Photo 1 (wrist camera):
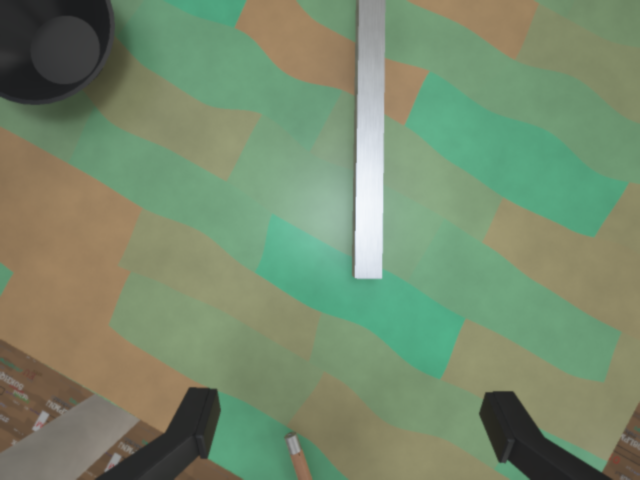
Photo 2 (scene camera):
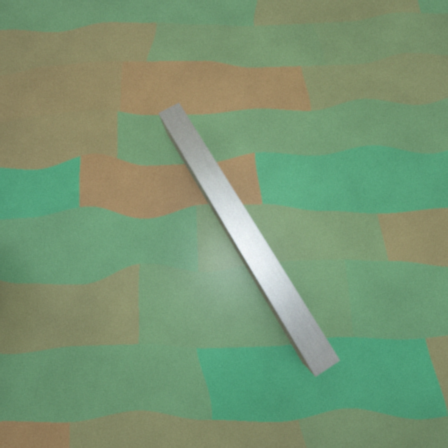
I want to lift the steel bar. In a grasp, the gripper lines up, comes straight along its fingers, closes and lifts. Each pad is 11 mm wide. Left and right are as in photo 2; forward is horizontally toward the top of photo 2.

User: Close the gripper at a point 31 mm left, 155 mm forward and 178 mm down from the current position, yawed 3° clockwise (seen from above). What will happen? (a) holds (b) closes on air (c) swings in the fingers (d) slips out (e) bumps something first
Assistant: a
